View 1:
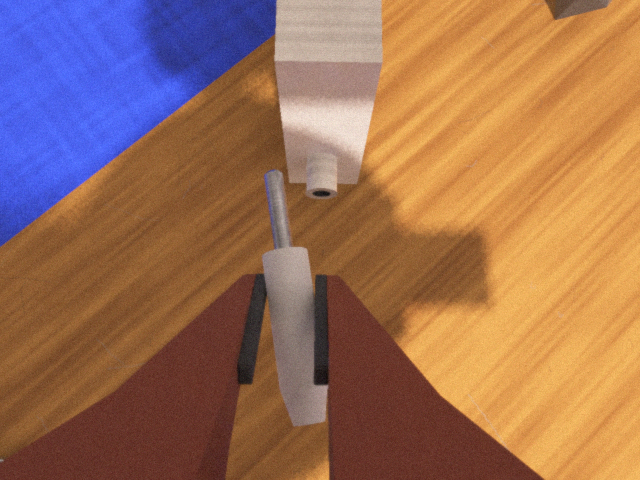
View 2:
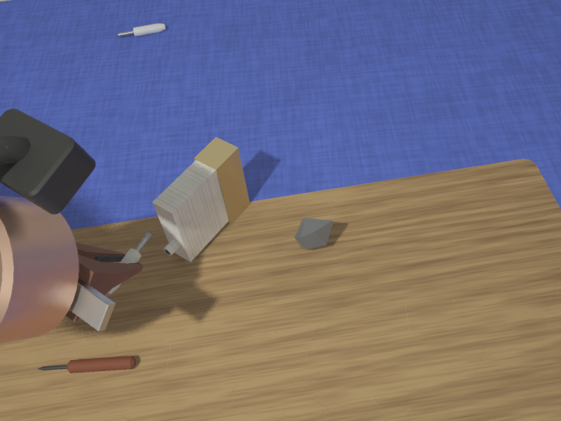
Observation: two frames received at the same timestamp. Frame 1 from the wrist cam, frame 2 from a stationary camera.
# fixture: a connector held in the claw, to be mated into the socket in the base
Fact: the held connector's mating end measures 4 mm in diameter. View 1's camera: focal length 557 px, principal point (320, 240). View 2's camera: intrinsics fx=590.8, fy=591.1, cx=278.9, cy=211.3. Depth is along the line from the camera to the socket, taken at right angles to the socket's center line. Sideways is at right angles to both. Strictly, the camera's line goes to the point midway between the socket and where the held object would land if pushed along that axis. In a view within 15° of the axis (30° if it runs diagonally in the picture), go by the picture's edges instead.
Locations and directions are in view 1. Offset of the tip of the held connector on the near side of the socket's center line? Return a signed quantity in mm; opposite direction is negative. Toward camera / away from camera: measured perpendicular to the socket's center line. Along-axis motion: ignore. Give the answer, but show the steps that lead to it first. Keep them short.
View 1: tip at (272, 172), socket at (321, 193)
View 2: tip at (149, 233), socket at (167, 252)
Let g be the gap along the axis, d the offset away from view 1's camera, and s the offset to the right in view 1
s ≈ -11.2 mm
In view 1 it looks -4.4 mm out along the axis: 0.94 g + 0.34 d + 0.01 s = -4.4
In view 2 it looks -18.2 mm across the axis (right is positive): 0.53 d + 0.85 s = -18.2
Solving: g = 1.4 mm, d = -16.4 mm
So: 16.4
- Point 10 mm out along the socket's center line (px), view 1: (321, 233)
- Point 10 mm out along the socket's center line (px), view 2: (158, 261)
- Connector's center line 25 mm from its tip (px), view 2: (129, 260)
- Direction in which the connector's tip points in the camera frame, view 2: [0.44, -0.73, 0.52]
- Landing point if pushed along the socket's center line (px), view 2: (151, 232)
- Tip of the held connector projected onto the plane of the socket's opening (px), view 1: (273, 166)
